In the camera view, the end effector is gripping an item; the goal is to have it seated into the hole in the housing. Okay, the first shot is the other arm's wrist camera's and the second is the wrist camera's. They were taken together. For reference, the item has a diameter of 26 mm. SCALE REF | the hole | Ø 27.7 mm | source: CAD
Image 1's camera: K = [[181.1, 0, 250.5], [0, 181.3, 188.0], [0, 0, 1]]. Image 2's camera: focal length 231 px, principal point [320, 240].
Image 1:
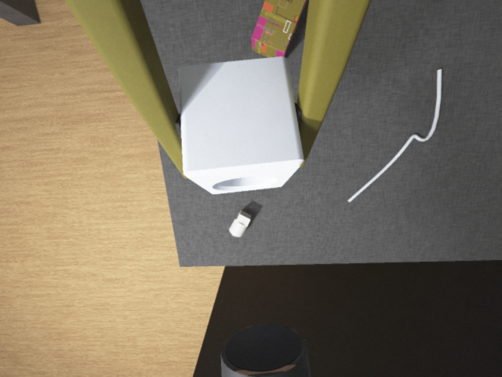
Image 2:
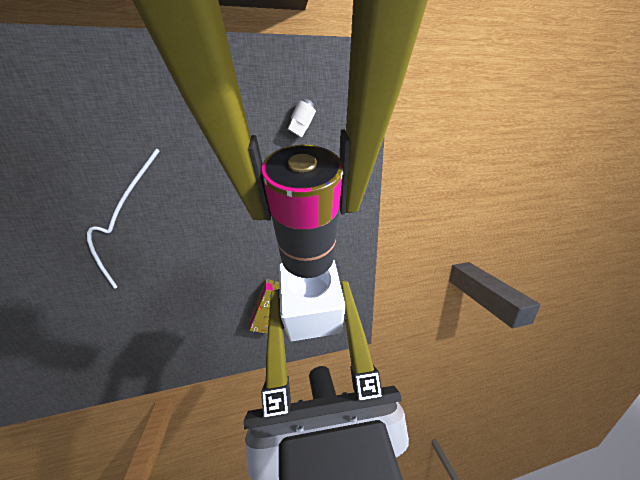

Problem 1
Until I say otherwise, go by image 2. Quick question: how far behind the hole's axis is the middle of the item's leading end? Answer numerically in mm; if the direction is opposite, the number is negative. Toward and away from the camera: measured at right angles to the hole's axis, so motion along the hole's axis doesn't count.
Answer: -22.8
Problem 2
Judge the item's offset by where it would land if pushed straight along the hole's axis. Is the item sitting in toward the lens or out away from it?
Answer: in
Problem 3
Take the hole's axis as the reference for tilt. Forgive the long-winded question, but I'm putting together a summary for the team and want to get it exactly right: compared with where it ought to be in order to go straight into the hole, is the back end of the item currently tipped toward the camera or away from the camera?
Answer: Toward
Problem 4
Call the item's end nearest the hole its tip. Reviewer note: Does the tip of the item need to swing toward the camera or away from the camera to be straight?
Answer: The tip needs to swing 4° toward the camera.
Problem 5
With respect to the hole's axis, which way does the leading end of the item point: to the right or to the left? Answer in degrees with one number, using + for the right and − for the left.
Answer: -1
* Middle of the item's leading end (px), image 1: [263, 343]
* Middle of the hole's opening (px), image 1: [245, 184]
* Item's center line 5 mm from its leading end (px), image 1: [264, 362]
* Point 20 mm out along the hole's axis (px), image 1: [249, 226]
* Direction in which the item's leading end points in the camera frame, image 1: [-0.09, -0.97, 0.24]
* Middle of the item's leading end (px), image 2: [307, 255]
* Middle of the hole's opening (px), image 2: [309, 279]
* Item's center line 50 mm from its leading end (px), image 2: [302, 164]
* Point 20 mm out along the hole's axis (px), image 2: [308, 262]
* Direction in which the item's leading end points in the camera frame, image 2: [-0.01, 0.63, 0.78]
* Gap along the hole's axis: 54.8 mm
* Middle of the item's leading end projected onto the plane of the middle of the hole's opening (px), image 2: [312, 307]
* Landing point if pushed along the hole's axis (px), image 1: [244, 172]
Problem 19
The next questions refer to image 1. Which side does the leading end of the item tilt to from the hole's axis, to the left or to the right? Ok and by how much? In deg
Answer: Right, 1 degree
